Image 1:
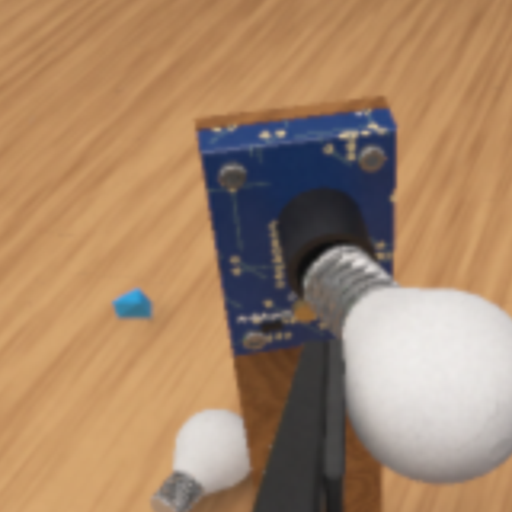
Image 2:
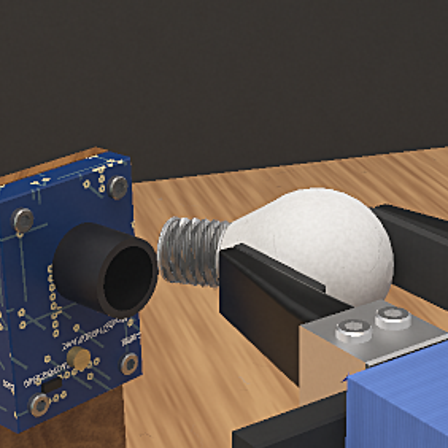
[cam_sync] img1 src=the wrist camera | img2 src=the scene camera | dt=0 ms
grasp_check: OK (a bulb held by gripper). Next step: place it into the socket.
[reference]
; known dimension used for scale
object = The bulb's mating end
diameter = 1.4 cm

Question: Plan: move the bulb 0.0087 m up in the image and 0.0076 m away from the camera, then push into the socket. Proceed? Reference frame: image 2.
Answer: No. That move goes the wrong way. Swing the bulb's rear end 12° down in the image and 16° toward the camera, pivoting on its leading end. Move the bulb 0.0087 m down in the image and 0.0076 m away from the camera. Then guide it straight in.
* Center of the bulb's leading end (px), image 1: (335, 278)
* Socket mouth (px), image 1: (332, 270)
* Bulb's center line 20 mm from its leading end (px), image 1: (399, 344)
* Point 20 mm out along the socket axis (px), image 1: (353, 340)
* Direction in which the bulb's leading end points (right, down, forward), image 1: [-0.52, -0.60, 0.61]
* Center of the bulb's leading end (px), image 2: (170, 249)
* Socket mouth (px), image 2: (128, 278)
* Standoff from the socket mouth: 0.0158 m
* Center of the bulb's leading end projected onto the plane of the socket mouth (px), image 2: (118, 232)
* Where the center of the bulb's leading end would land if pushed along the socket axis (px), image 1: (319, 224)
